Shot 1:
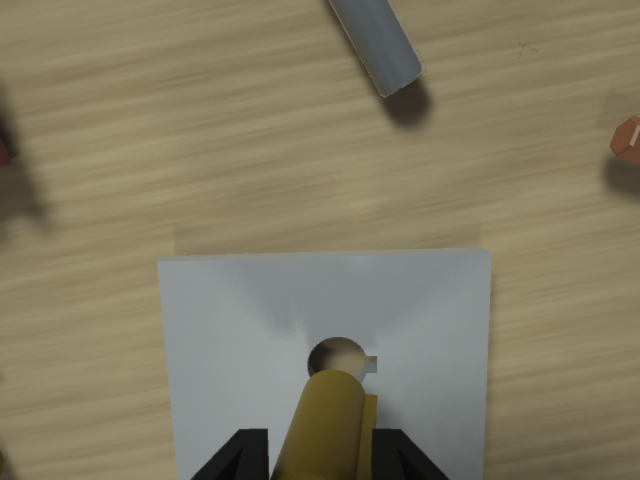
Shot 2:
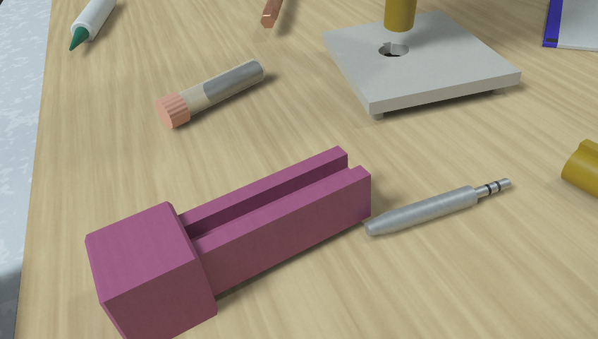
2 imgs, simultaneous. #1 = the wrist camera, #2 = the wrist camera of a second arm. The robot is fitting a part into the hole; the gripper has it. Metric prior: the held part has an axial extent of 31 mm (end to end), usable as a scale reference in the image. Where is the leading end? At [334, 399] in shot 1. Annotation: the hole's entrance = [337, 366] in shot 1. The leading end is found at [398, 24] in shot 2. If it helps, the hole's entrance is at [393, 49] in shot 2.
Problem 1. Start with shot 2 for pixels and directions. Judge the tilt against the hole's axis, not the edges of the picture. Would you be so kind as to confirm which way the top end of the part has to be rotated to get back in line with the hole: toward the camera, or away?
Away
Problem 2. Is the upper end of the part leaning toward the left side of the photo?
No
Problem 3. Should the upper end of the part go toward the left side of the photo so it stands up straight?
Yes
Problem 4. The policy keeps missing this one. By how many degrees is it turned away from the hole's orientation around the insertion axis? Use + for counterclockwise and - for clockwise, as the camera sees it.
-2°
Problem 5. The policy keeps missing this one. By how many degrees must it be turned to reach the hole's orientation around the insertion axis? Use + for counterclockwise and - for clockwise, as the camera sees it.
2°
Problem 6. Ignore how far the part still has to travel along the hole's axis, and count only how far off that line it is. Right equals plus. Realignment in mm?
-1.6 mm
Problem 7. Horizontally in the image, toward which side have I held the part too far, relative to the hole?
The right.
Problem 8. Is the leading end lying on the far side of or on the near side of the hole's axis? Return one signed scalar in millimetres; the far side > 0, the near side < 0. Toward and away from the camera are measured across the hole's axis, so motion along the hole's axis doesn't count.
-0.7
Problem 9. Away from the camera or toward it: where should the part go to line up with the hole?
Away from it
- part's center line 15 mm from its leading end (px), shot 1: [323, 445]
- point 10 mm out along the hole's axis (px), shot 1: [339, 387]
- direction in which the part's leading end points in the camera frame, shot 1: [0.15, -0.19, 0.97]
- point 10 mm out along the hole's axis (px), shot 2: [394, 29]
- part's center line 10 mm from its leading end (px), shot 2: [400, 3]
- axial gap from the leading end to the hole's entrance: 12.5 mm
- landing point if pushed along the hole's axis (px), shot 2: [397, 50]
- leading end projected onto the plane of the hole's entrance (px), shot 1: [332, 371]
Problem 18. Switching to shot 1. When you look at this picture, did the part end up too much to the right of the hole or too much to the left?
left
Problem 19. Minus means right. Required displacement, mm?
-1.3 mm
